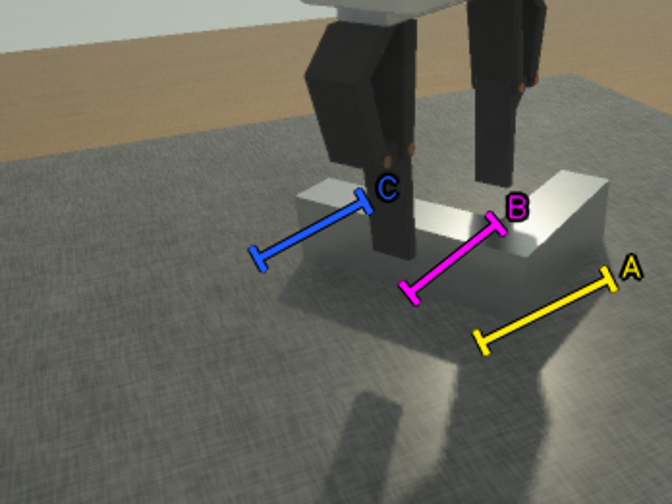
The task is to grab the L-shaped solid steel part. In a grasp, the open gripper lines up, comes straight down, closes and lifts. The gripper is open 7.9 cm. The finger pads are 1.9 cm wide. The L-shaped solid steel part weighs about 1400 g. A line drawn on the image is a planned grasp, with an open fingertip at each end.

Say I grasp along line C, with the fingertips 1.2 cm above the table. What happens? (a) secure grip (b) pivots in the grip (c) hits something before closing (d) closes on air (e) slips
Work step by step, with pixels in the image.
Open fingertips: (258, 258) and (364, 201)
Way in: clear.
The fingers overlap it by 2.3 cm from their tips.
Width at the pads: 2.6 cm
Once gripped, the pads press on it head-on.
Weight: about 1400 g
Center of mass: (467, 240), 8.1 cm horizontally from the middle of where it's gripped
That's more twist than the pads can resist.
Answer: b
